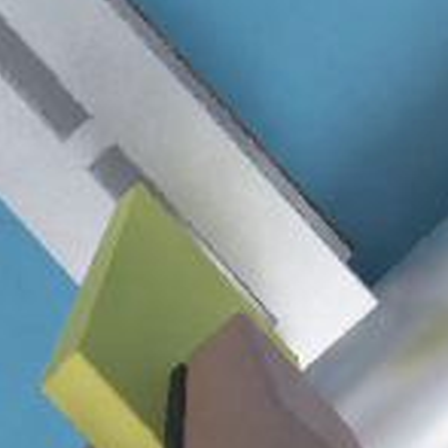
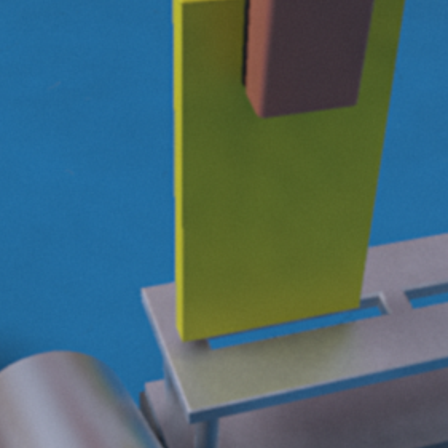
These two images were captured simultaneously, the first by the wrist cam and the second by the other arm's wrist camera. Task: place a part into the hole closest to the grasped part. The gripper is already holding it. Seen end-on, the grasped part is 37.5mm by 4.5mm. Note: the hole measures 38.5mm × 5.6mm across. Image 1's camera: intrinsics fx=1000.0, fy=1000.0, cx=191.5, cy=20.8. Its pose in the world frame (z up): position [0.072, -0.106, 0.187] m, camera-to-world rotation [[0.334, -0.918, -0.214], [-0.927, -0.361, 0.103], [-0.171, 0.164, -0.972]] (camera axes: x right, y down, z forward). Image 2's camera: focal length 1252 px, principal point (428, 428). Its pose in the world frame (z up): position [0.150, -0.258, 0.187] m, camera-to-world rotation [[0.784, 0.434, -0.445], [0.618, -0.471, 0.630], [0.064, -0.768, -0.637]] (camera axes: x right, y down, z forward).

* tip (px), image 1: (208, 278)
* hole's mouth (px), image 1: (181, 244)
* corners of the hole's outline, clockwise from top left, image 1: (88, 166), (113, 143), (273, 322), (248, 344)
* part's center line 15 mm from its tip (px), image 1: (208, 307)
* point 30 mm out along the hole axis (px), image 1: (175, 301)
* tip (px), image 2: (269, 317)
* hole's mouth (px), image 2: (298, 319)
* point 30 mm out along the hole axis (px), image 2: (309, 209)
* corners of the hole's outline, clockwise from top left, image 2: (204, 327), (379, 293), (389, 311), (212, 347)
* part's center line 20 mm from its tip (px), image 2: (274, 244)
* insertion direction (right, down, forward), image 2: [-0.15, 0.62, 0.77]
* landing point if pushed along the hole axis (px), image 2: (268, 325)
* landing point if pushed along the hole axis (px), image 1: (208, 274)
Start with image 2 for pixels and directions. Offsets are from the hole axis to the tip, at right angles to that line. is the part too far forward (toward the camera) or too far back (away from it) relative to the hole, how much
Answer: too far forward, 2.5 mm
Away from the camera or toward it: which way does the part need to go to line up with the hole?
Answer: away
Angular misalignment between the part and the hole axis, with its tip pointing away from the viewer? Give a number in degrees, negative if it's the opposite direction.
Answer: 0
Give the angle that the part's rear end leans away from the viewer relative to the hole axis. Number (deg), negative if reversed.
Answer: 0
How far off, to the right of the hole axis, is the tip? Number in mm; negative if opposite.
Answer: -5.9
